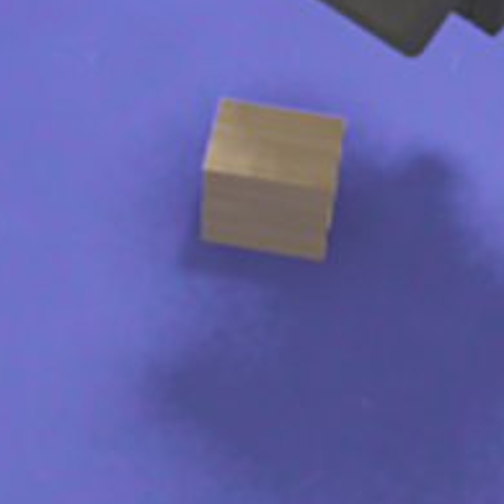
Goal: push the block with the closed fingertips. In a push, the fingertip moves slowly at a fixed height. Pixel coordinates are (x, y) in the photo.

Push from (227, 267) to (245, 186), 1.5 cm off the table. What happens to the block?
It slides, and turns clockwise by about 30° (seen from above).
